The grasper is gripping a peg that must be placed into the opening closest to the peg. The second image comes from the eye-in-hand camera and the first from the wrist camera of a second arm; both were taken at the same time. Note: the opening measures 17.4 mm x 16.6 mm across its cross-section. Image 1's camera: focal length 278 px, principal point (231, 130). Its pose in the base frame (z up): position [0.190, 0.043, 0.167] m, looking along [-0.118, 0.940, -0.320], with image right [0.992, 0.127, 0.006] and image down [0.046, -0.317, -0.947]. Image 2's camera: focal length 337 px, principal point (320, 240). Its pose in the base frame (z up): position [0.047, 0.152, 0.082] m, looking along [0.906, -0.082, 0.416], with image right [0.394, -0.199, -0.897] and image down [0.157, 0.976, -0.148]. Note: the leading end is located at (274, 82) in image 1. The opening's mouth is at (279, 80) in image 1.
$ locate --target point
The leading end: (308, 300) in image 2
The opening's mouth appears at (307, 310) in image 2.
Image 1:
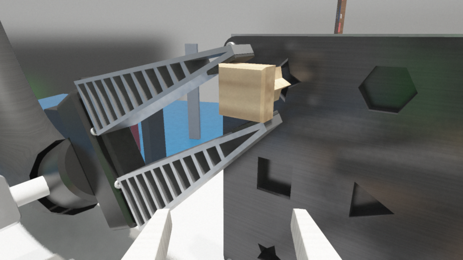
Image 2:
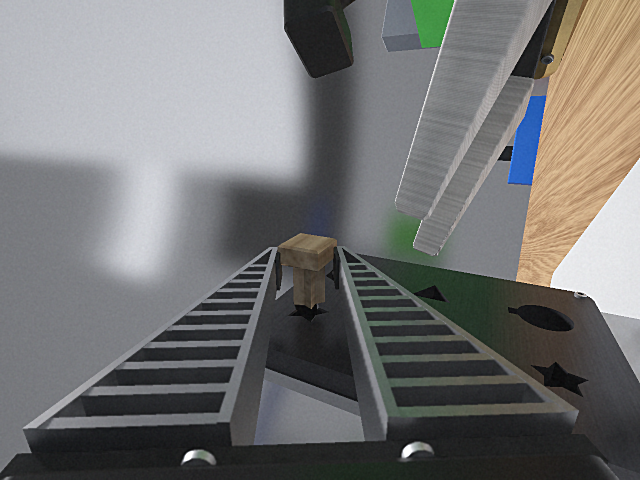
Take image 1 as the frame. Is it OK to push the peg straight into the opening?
Yes. It's lined up and straight, so guide it straight in.

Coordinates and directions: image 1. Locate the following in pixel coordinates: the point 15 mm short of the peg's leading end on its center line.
(258, 87)

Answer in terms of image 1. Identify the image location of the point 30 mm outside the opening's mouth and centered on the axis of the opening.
(246, 89)

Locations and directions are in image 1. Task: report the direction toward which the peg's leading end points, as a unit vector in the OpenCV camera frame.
[0.56, -0.26, 0.79]

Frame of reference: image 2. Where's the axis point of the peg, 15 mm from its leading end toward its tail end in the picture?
(308, 271)

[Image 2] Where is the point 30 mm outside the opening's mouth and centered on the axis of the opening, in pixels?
(307, 251)

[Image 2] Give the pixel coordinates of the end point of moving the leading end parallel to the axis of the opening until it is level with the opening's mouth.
(308, 310)

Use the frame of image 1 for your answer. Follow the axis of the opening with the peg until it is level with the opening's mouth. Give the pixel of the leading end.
(279, 81)
